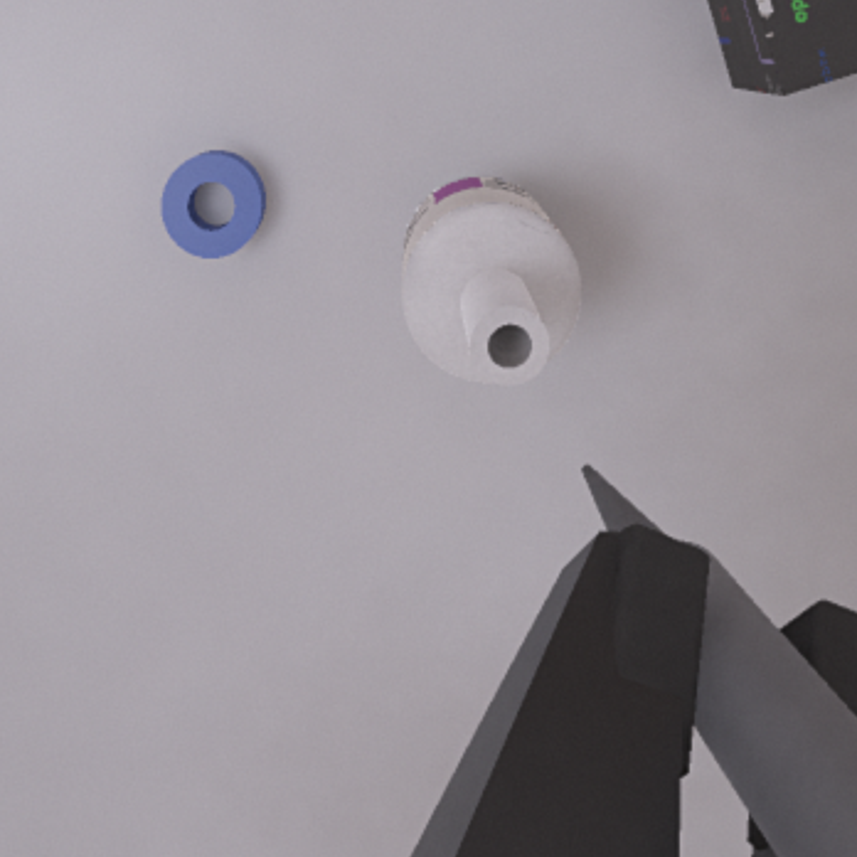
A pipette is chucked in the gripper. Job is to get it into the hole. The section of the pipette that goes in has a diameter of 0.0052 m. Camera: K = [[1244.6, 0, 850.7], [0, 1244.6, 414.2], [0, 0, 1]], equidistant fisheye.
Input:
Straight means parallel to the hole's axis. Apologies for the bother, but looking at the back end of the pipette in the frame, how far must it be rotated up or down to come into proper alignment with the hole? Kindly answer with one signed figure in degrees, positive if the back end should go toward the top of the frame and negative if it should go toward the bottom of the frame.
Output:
-2°

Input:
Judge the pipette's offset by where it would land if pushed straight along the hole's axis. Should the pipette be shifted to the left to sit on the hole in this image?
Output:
Yes

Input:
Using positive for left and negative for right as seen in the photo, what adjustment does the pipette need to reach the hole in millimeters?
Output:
+2.4 mm

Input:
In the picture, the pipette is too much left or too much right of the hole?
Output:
Too much right

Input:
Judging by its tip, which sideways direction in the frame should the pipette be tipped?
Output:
Right

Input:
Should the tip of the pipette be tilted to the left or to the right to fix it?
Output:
The tip should be tilted to the right.

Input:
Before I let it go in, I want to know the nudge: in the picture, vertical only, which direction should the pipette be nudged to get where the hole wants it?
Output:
Down

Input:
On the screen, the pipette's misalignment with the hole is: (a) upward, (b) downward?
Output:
(a) upward

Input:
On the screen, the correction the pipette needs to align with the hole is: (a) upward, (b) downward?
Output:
(b) downward
